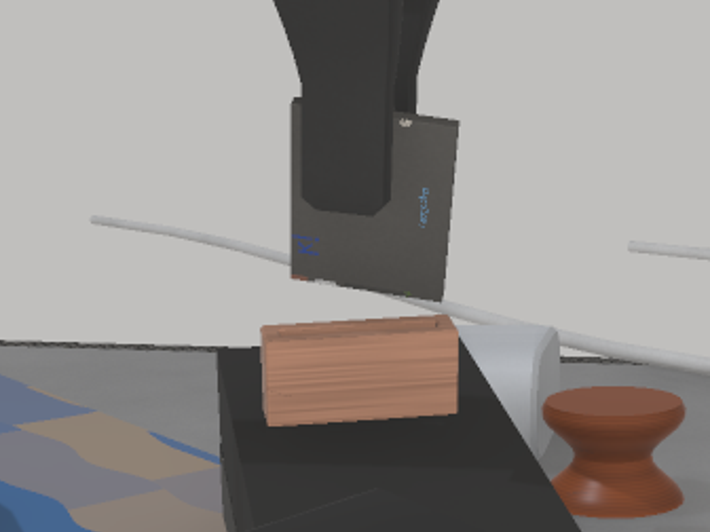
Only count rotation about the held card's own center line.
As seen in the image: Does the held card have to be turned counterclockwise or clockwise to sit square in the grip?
clockwise
